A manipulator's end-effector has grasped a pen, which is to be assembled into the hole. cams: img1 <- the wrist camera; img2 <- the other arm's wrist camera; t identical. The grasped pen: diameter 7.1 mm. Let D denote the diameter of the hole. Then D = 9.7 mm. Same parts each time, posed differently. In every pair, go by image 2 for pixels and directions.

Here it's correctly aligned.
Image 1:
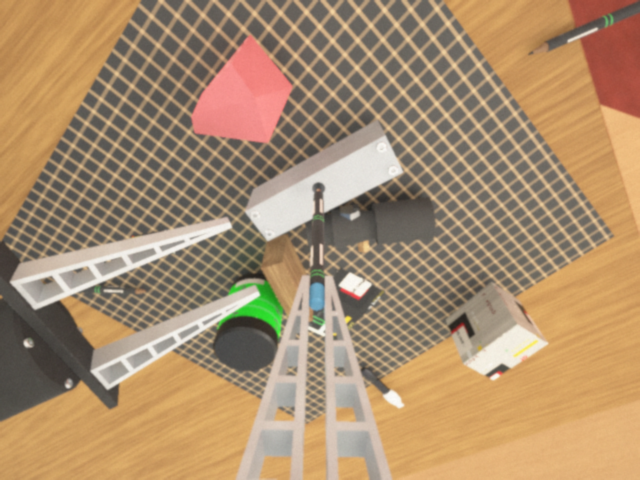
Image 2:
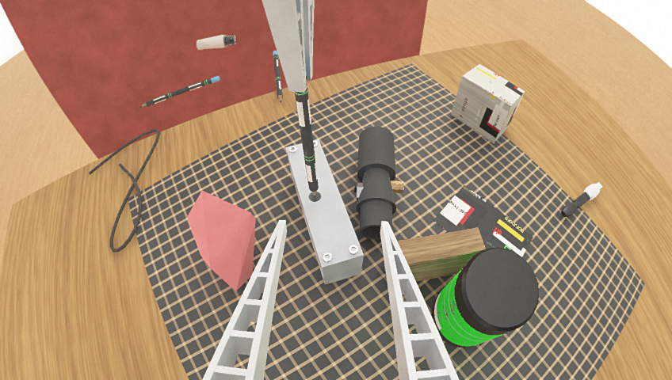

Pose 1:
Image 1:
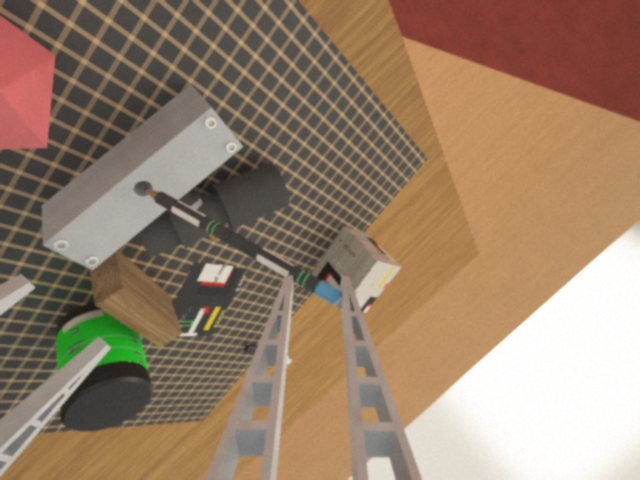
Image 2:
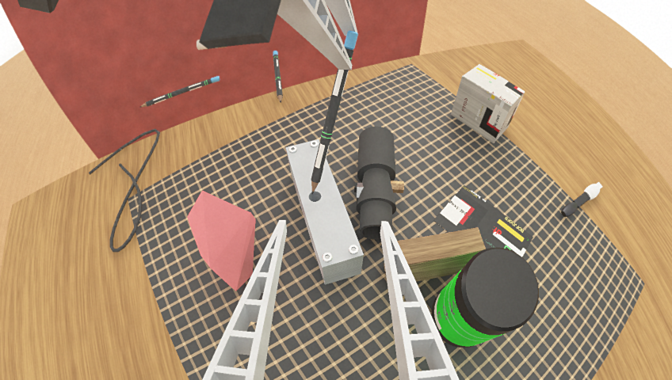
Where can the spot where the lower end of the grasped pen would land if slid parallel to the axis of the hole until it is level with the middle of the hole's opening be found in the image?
(312,196)

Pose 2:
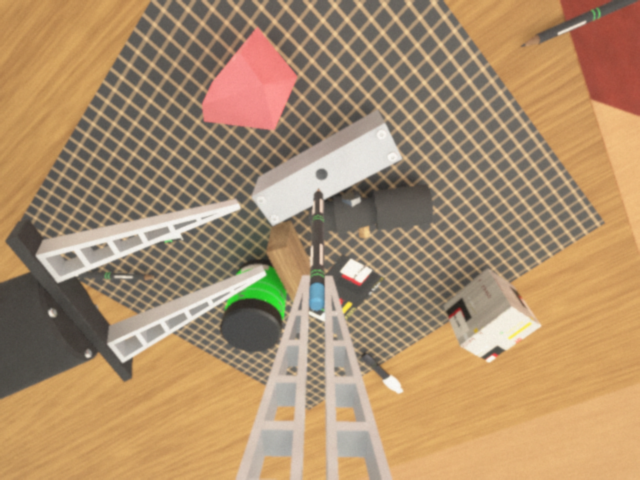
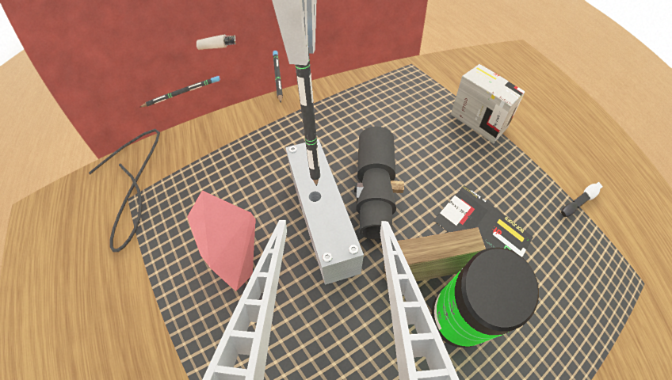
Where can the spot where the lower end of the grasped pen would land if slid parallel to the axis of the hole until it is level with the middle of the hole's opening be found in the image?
(318,199)
